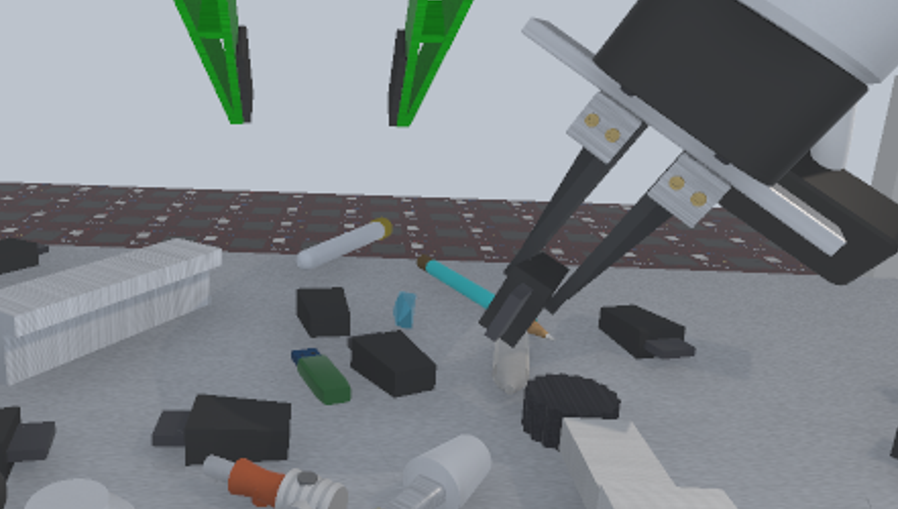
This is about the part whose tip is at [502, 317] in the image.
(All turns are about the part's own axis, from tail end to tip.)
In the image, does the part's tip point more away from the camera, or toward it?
toward
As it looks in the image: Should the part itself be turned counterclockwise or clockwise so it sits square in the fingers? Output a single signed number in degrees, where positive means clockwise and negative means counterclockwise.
7
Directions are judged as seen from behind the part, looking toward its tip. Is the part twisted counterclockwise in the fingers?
no
